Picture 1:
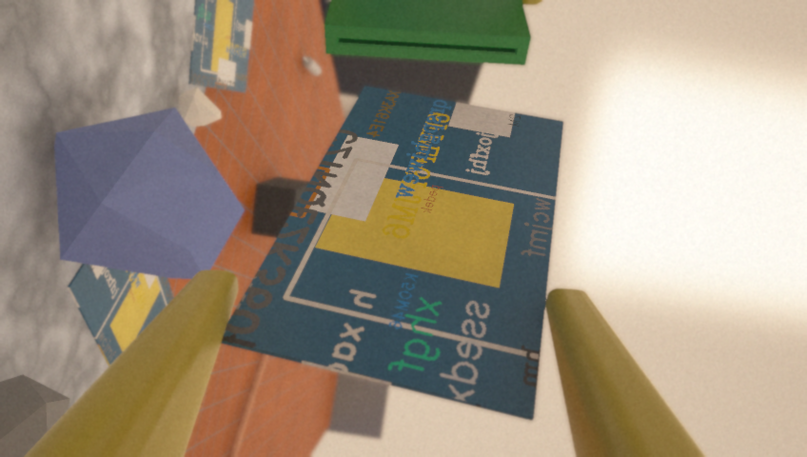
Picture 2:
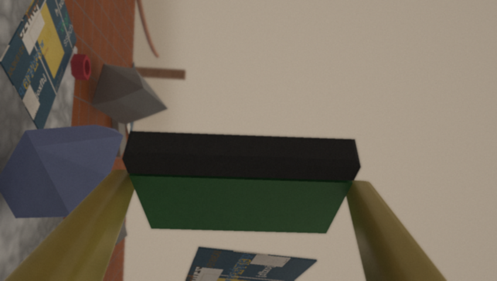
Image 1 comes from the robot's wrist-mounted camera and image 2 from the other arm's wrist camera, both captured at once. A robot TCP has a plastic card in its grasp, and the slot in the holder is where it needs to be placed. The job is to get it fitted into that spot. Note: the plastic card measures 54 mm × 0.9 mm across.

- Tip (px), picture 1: (462, 103)
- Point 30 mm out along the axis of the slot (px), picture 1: (426, 100)
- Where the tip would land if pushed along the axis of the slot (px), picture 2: (265, 222)
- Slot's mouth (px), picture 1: (426, 46)
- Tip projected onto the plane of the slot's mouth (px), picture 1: (458, 45)

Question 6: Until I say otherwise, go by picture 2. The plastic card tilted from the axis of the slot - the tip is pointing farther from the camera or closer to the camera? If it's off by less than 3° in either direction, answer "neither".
neither

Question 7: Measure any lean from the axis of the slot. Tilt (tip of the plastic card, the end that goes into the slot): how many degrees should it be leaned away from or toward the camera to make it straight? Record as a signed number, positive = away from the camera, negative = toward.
-2°
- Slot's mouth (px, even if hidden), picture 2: (239, 219)
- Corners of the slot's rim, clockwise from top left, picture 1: (341, 39), (512, 49), (511, 53), (341, 43)
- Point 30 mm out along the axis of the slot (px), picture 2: (238, 249)
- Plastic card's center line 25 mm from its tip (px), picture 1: (443, 159)

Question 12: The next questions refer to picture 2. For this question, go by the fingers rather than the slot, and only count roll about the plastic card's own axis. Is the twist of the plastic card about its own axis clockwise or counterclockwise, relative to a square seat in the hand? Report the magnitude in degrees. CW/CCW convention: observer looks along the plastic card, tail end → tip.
0°
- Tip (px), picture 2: (259, 253)
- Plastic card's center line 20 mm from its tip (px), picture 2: (248, 268)

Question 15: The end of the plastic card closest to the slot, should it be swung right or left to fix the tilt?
It should be swung left.

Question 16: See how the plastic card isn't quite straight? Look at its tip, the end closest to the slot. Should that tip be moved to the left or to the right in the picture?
Left

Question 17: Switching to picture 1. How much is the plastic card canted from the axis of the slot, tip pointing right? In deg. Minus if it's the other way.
+12
